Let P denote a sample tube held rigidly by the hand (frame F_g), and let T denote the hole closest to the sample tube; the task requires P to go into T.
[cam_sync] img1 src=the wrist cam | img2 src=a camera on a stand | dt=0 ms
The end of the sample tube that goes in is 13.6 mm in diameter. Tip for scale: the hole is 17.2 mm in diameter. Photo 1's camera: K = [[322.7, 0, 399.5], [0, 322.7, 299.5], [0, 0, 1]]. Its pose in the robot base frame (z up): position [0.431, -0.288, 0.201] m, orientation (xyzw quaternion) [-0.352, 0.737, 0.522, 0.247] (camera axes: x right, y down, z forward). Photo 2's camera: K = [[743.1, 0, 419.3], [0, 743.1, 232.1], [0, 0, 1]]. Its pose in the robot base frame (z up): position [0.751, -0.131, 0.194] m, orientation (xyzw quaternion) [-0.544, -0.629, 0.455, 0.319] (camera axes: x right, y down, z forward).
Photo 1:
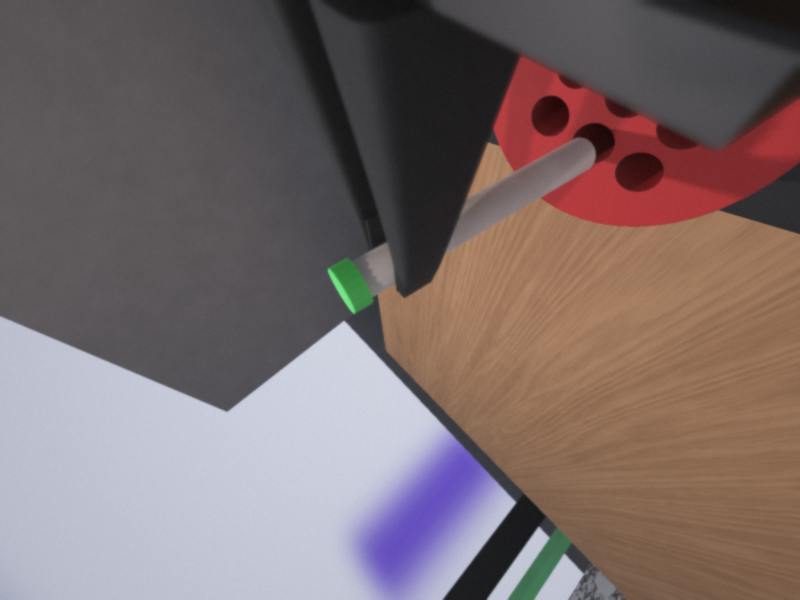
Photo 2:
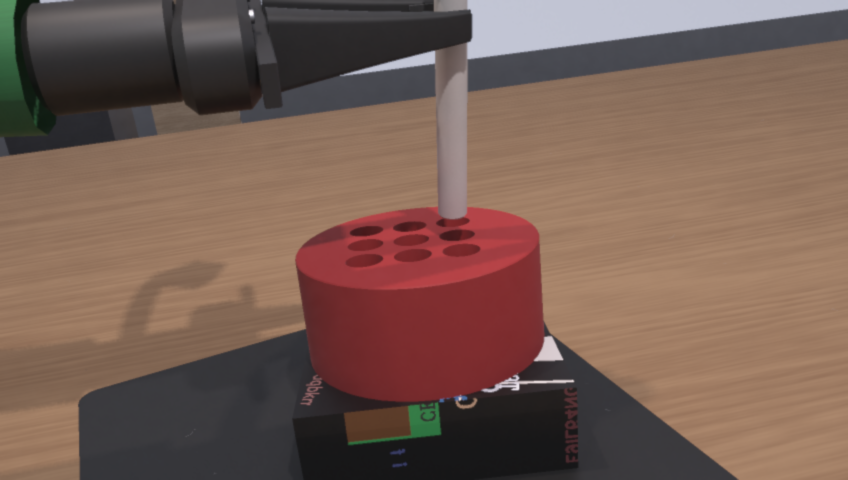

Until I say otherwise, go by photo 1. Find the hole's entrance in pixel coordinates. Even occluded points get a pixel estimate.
(592,143)

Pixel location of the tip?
(581,154)

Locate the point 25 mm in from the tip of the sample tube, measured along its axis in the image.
(537,179)

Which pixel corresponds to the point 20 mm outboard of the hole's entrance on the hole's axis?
(569,167)

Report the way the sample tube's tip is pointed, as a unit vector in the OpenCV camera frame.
[0.83, -0.50, 0.24]

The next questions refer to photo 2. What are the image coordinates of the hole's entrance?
(456,235)

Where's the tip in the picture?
(452,213)

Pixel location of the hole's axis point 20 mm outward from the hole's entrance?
(453,194)

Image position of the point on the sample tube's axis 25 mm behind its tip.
(452,165)

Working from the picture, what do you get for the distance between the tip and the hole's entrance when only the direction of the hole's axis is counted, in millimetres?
11.0

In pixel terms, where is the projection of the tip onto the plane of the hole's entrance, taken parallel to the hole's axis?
(454,235)

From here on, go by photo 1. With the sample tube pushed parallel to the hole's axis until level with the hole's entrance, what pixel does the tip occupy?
(593,141)

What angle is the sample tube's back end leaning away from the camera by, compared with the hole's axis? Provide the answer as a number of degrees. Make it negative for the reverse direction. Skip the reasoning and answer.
5

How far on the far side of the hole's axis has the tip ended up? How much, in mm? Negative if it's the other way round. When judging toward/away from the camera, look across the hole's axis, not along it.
-1.2

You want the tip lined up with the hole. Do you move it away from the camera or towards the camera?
Away

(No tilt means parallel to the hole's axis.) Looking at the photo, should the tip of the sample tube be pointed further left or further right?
It should be pointed further left.

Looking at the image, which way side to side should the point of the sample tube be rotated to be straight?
Left
